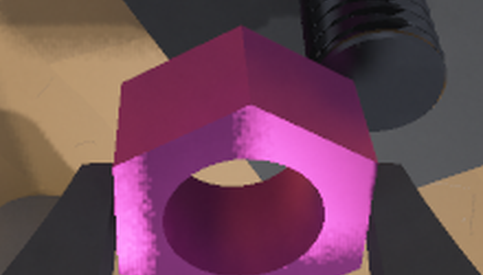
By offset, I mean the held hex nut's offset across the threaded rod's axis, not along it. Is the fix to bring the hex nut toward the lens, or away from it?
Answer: Toward the lens, 5 mm.
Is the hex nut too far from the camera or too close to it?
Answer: Too far from the camera, by 5 mm.
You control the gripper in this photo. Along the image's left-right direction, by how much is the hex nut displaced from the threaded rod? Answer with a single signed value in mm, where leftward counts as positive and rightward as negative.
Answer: +25 mm
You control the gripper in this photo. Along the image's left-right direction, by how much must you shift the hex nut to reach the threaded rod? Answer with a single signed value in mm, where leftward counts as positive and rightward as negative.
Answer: -25 mm
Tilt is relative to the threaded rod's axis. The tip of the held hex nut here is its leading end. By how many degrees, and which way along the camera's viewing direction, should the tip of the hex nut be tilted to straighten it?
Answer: 6° toward the camera
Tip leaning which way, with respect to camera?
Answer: Away from the camera.
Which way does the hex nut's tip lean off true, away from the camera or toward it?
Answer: Away
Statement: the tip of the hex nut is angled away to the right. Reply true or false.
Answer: false
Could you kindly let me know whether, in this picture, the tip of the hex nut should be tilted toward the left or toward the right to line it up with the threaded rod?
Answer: The tip should be tilted toward the right.
